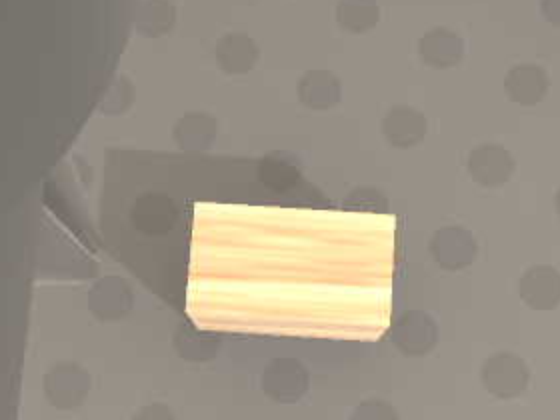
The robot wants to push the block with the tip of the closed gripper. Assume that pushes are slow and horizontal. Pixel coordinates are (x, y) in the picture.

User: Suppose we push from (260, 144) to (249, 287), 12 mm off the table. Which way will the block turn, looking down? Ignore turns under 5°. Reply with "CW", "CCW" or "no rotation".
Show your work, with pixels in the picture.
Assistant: In the picture, it goes mostly down.
The center of mass is at (290, 275).
The push's line passes left of the center of mass.
Pushing down, left of the center of mass, turns it counterclockwise.
Answer: CCW
